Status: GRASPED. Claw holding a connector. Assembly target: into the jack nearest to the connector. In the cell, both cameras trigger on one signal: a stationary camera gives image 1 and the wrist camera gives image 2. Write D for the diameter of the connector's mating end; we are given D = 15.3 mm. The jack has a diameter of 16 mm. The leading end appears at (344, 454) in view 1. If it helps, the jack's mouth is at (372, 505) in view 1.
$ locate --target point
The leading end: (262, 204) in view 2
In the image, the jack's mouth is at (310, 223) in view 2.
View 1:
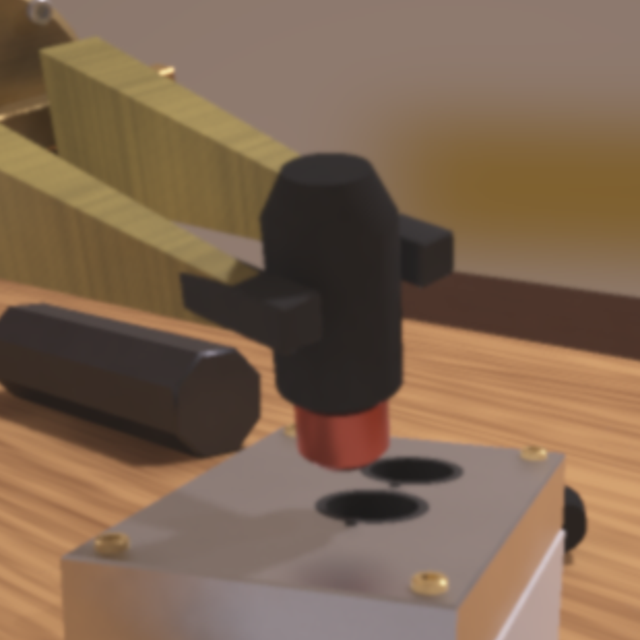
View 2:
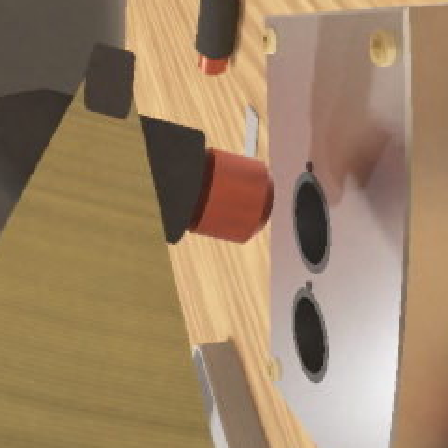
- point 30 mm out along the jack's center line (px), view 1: (374, 330)
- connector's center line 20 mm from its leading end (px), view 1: (337, 345)
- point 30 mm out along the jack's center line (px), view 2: (149, 240)
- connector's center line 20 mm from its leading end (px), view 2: (153, 178)
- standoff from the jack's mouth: 10.2 mm
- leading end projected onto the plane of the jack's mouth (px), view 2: (316, 197)
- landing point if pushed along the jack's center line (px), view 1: (343, 513)
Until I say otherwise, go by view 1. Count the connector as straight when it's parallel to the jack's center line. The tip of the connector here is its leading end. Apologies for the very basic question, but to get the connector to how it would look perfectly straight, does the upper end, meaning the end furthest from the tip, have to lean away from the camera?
Yes
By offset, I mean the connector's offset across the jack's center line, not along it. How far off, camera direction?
4.3 mm too close to the camera.
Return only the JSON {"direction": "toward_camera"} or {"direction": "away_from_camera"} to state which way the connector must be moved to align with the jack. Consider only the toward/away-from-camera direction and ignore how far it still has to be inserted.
{"direction": "away_from_camera"}
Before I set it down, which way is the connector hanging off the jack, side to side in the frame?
Left
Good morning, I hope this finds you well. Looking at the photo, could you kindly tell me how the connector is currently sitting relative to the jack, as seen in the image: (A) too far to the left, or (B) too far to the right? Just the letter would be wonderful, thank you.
A
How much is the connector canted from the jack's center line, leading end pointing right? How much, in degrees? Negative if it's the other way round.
+3
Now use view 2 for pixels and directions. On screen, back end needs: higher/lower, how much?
Lower, 18°
